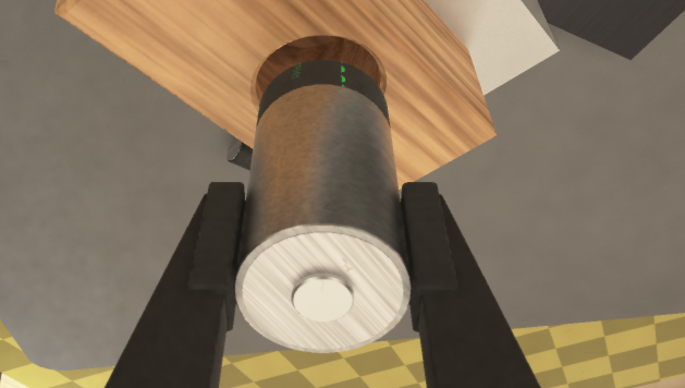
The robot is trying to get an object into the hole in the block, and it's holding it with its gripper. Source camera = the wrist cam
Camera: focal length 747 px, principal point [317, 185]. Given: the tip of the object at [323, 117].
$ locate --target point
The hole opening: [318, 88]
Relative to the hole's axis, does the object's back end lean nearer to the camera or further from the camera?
nearer
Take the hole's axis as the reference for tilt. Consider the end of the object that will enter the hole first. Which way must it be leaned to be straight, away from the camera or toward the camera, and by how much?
Toward the camera, 15°
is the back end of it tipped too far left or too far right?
left
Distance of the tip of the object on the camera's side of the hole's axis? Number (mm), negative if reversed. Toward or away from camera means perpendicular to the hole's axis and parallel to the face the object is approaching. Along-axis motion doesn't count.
1.8
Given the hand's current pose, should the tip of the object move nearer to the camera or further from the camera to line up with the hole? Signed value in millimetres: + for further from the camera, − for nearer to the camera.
1.8
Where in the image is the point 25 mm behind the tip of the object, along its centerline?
[323, 192]
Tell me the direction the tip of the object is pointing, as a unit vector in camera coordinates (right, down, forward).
[0.01, -0.59, 0.81]
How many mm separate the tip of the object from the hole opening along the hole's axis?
10.3 mm
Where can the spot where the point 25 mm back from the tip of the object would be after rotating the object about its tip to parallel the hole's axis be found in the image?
[336, 217]
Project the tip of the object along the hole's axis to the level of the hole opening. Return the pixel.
[318, 82]
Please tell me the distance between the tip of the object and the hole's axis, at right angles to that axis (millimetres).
1.8
